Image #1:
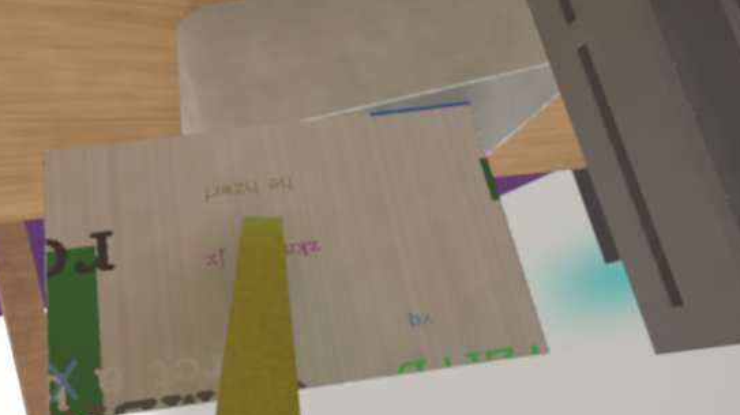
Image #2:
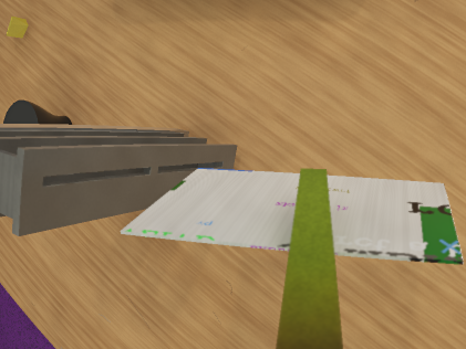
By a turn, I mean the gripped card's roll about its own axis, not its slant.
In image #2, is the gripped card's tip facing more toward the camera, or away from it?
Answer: away
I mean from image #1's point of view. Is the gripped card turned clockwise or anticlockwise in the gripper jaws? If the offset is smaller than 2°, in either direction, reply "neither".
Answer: clockwise
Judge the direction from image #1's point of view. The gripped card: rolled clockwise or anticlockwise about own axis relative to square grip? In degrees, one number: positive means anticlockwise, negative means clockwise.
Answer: -22
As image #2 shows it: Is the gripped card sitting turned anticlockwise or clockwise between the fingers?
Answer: clockwise
